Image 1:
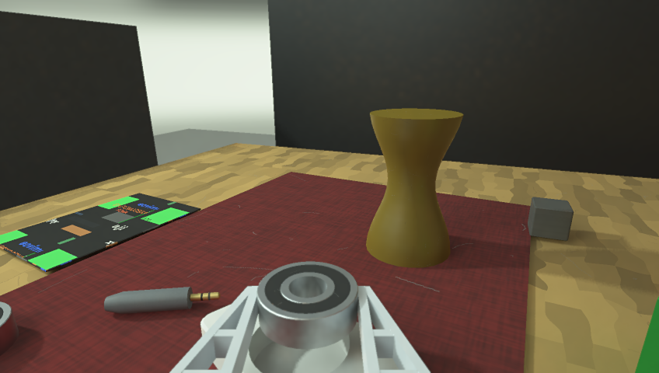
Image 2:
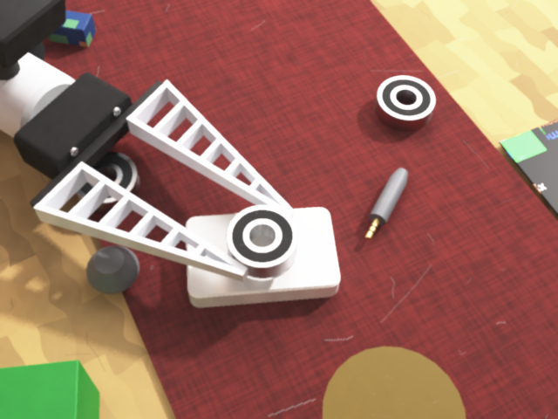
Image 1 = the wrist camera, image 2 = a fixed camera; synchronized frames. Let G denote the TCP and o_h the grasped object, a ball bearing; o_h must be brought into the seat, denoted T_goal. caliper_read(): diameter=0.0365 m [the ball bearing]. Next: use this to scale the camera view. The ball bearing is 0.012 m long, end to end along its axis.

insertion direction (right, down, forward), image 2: [-0.02, 0.54, 0.84]
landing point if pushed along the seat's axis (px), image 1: (309, 336)
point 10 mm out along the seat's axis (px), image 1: (298, 319)
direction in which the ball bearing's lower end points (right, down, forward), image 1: [0.00, 0.95, 0.31]
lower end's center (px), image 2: (262, 246)
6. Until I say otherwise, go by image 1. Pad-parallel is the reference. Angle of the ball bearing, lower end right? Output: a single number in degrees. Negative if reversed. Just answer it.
0
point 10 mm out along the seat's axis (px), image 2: (262, 239)
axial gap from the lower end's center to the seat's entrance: 10.3 mm
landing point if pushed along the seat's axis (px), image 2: (262, 256)
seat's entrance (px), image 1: (299, 341)
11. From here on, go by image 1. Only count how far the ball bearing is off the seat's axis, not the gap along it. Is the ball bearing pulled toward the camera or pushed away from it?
pushed
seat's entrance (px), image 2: (262, 248)
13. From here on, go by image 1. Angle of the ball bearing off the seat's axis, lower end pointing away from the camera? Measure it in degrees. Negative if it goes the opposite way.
0
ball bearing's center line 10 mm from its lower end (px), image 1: (307, 290)
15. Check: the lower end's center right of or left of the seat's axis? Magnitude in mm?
right, 3.6 mm
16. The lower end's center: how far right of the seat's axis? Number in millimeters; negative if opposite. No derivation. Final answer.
3.6
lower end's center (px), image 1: (308, 313)
